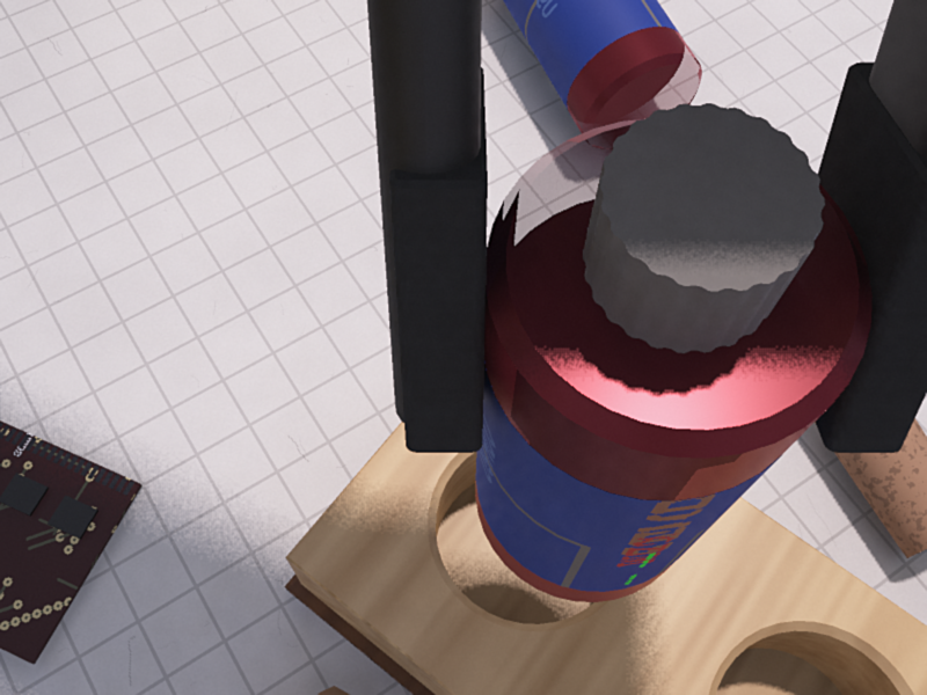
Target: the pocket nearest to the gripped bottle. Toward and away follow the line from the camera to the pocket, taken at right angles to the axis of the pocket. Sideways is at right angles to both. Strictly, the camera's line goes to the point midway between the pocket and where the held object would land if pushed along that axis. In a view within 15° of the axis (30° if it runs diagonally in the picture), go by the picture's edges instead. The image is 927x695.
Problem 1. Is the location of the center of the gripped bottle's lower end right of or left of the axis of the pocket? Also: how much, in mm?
6.5 mm right

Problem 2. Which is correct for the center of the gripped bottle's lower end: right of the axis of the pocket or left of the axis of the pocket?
Right

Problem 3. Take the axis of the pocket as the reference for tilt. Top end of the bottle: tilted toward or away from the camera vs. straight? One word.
toward

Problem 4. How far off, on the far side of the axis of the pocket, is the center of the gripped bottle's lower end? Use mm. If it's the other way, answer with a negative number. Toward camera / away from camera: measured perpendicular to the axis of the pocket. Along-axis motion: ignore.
-2.1

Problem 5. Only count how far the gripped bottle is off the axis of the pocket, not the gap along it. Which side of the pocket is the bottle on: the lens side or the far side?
the lens side

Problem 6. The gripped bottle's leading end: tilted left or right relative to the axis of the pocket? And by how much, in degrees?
1° right
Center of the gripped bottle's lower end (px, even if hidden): (582, 494)
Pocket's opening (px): (531, 523)
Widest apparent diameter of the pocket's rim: 194 px
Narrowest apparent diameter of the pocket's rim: 185 px
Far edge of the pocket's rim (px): (568, 442)
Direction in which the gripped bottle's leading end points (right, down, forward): [0.00, 0.41, 0.91]
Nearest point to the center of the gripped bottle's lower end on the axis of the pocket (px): (553, 468)
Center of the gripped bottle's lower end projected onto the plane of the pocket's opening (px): (556, 545)
